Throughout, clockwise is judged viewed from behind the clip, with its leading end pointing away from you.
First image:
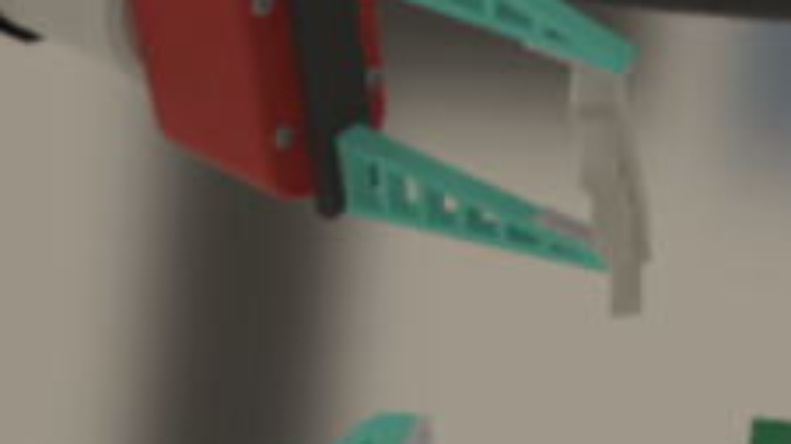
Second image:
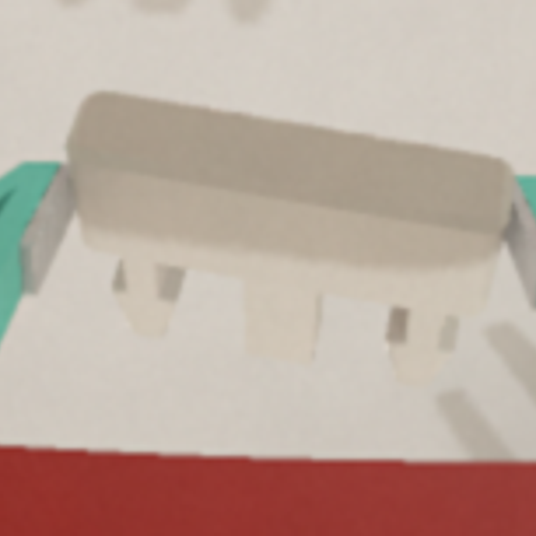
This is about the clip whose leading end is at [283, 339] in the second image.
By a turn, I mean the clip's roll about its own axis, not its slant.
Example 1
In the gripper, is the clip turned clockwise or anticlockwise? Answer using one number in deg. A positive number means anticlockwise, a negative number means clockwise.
-10
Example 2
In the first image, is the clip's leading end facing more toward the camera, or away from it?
Toward
